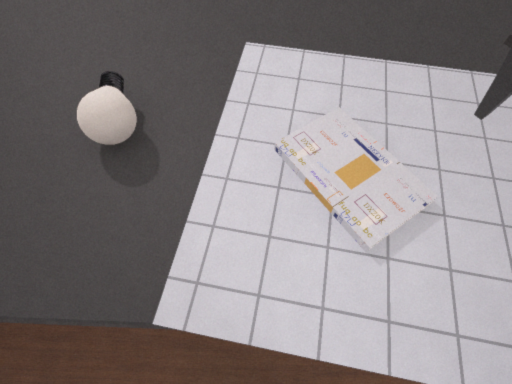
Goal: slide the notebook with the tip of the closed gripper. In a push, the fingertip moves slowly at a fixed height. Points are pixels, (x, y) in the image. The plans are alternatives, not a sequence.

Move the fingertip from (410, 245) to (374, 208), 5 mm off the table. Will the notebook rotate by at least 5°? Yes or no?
No

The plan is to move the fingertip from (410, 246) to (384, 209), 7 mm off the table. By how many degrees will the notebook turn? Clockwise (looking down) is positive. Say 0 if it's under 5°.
0

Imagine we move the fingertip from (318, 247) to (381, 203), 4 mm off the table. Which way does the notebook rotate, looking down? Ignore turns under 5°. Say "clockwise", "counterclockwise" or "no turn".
counterclockwise

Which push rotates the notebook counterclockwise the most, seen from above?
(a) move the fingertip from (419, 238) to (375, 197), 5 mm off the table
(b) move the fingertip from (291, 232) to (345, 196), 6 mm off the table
(b)

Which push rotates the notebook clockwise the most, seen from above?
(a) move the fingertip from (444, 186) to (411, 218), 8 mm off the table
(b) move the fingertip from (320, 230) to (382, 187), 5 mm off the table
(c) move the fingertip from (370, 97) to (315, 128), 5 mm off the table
(a)

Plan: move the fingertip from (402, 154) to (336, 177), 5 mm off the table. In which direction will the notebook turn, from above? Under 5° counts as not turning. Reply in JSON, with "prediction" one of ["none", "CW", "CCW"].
{"prediction": "none"}

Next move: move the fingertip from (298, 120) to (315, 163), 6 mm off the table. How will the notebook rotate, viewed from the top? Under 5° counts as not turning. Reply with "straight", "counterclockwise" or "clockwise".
counterclockwise

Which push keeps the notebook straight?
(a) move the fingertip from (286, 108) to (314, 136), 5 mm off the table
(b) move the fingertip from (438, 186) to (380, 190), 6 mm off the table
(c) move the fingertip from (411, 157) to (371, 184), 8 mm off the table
(a)
